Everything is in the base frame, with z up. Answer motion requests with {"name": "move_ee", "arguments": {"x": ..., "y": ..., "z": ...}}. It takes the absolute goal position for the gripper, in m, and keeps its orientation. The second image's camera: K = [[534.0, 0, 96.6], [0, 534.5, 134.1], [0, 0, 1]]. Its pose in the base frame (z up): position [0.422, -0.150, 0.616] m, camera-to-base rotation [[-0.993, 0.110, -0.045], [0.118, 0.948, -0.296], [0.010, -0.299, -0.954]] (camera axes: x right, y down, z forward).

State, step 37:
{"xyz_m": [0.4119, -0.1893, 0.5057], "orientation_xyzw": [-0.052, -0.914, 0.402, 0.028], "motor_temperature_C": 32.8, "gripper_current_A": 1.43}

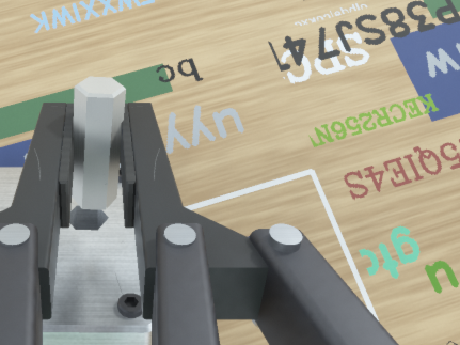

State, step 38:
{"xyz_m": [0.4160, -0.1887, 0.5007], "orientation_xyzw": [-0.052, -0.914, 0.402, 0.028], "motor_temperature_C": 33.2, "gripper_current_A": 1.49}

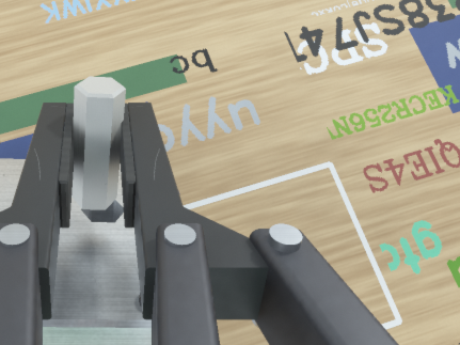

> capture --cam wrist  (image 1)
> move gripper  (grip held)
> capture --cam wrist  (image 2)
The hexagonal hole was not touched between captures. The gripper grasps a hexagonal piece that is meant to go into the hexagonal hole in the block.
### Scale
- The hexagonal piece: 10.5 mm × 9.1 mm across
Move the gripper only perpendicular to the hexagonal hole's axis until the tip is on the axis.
{"name": "move_ee", "arguments": {"x": 0.4131, "y": -0.1925, "z": 0.4969}}
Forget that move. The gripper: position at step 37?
[0.4119, -0.1893, 0.5057]
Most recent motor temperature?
33.2 C
